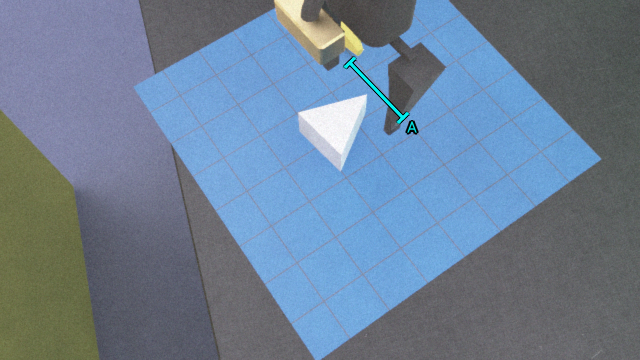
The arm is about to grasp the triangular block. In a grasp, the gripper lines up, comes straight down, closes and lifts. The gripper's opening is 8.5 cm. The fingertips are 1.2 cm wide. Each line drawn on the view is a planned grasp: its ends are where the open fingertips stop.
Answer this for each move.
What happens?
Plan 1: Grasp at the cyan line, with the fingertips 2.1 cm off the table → The fingers miss it, and close on air.
